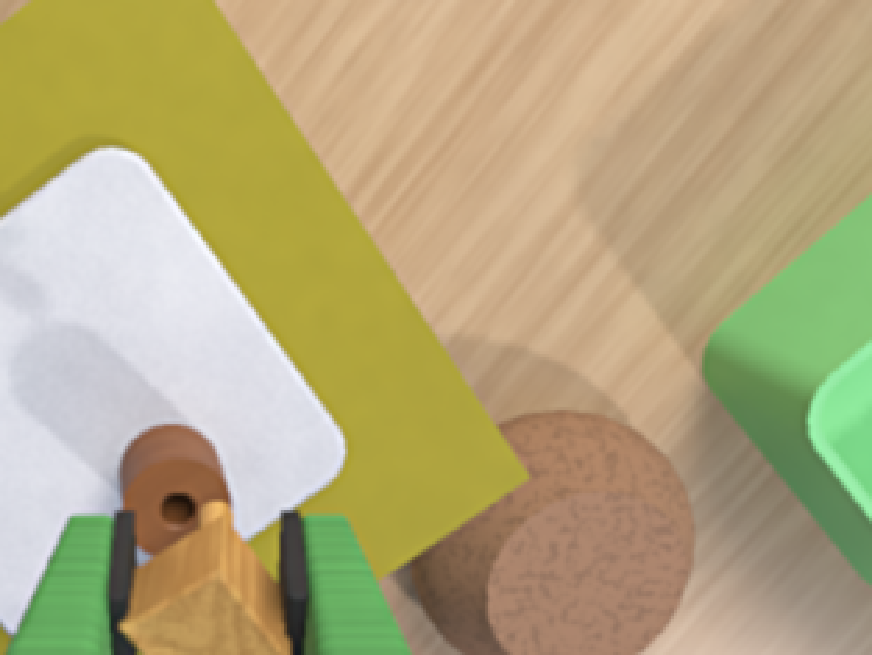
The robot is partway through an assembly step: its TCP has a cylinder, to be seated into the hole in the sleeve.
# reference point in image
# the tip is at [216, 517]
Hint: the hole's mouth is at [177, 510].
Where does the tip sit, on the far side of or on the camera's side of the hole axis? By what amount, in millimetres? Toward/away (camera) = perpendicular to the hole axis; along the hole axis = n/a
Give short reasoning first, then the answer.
Tip at [216, 517], hole at [177, 510]
Gap along the axis ≈ 7.5 mm
Pushed straight in, it lands at [210, 494]
Its miss has a component of 7.6 px towards the camera
Scale that way ≈ 6.63 px/mm
Offset = 7.6 / 6.63 = 1.1 mm
Answer: 1.1 mm to the camera's side
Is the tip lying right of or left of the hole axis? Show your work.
Tip at [216, 517], hole at [177, 510]
Gap along the axis ≈ 7.5 mm
Pushed straight in, it lands at [210, 494]
Its miss has a component of 35.7 px right
Scale that way ≈ 7.22 px/mm
Offset = 35.7 / 7.22 = 4.9 mm
Answer: right
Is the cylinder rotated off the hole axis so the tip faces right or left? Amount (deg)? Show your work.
Tip at [216, 517]
30 mm back along its center line: [204, 641]
If it were straight, that would be at [248, 631]
The difference has a component of 44.1 px left
At about 9.37 px/mm, that's 44.1 / 9.37 = 4.7 mm
Its back end leans asin(4.7 / 30) = 9° that way, so its tip points right
Answer: 9° right
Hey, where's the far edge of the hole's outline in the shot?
[181, 526]
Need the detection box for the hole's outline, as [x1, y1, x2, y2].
[159, 494, 195, 526]
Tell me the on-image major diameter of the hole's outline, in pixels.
36
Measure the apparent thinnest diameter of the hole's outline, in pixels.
32
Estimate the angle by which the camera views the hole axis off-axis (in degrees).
24
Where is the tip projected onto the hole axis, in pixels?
[182, 533]
